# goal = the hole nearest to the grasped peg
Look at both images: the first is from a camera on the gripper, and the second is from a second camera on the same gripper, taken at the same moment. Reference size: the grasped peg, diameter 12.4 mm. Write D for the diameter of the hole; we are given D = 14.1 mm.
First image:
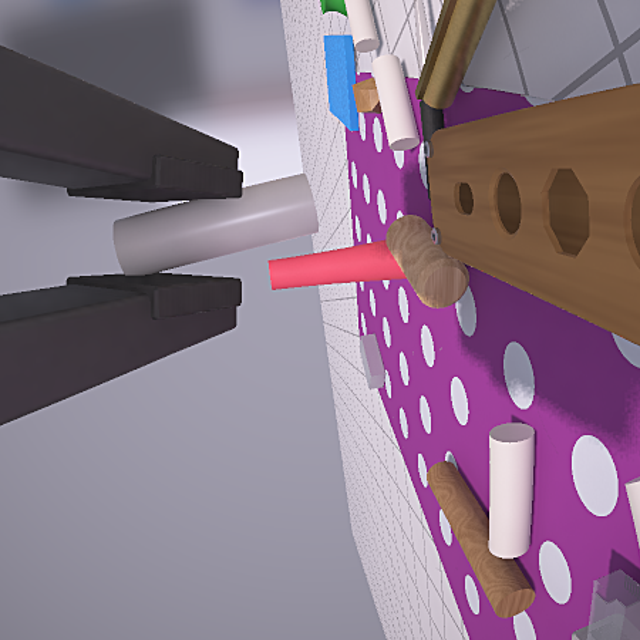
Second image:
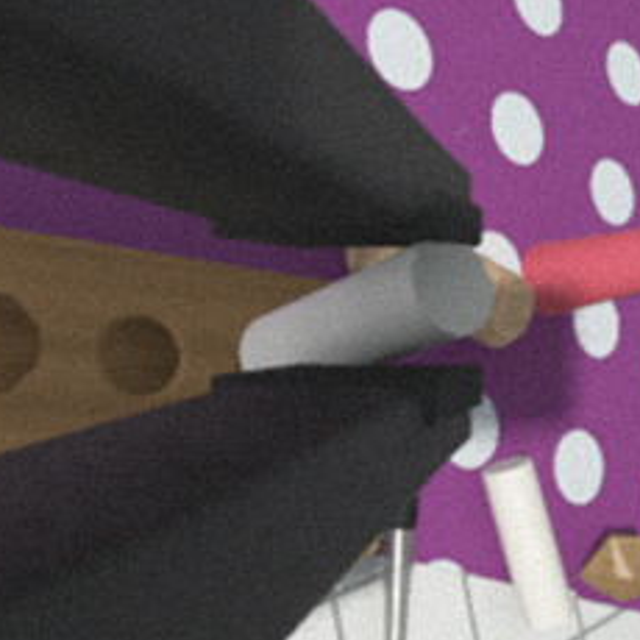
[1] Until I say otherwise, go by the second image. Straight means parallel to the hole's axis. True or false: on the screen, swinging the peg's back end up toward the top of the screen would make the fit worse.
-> True
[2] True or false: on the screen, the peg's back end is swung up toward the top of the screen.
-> True
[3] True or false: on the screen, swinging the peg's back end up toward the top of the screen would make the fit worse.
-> True
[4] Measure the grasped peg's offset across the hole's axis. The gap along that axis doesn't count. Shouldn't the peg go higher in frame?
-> Yes
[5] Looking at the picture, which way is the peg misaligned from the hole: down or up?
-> Down
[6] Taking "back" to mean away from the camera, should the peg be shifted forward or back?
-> back
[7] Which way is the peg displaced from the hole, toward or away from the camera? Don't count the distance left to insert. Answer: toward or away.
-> toward
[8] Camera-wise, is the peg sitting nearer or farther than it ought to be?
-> nearer
